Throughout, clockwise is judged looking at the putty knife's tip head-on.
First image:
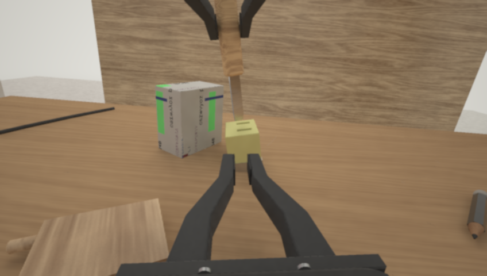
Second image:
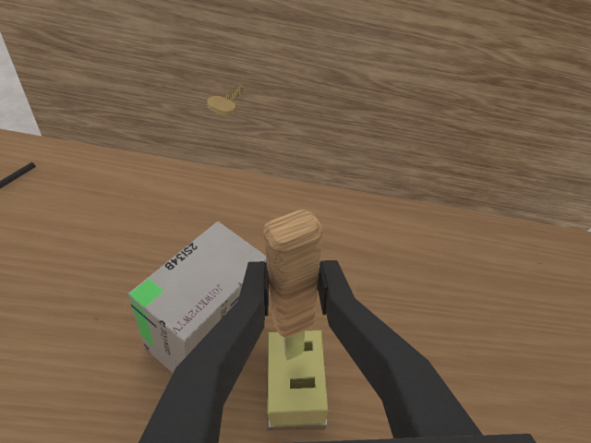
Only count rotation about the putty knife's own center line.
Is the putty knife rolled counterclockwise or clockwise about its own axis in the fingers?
Clockwise

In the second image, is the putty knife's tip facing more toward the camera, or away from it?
Away
